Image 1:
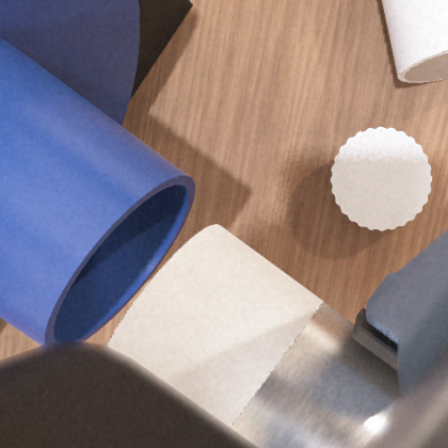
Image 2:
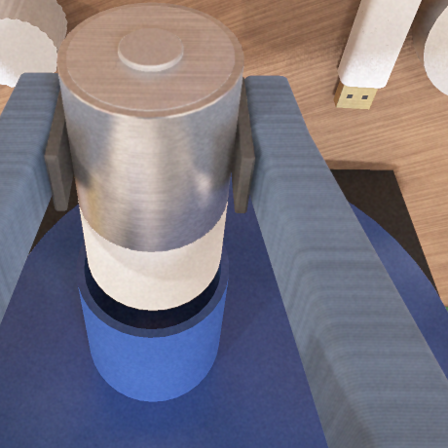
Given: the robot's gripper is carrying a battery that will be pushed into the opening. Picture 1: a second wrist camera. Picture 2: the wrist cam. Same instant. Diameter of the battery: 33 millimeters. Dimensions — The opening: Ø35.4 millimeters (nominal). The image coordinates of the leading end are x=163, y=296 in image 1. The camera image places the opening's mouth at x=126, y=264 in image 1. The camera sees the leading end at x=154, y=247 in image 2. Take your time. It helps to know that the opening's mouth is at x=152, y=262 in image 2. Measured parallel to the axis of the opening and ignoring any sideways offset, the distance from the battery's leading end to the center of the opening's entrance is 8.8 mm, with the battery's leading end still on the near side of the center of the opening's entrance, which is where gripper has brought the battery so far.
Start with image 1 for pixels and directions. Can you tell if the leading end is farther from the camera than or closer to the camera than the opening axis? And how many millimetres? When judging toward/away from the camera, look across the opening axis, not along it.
Closer, 1.1 mm
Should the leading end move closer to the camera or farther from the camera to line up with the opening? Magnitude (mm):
Farther, 1.1 mm
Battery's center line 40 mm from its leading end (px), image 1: x=341, y=425
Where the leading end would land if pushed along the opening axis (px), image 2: x=154, y=266
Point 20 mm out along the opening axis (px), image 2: x=151, y=215
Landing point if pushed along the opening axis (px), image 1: x=122, y=267
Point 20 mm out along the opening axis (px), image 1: x=217, y=330
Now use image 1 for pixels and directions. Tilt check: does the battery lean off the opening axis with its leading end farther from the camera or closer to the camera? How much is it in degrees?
0°
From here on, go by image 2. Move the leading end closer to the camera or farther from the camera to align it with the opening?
Farther
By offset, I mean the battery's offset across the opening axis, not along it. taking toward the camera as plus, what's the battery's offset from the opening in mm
+1.3 mm
